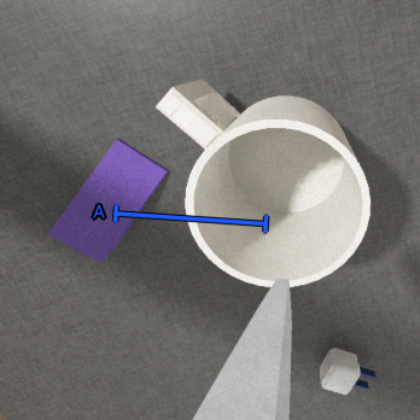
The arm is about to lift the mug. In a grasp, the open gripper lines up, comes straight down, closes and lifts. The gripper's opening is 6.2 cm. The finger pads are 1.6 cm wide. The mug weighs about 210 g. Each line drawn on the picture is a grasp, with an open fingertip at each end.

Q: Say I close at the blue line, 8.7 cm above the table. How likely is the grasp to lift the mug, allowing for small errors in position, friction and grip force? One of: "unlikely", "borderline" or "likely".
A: unlikely
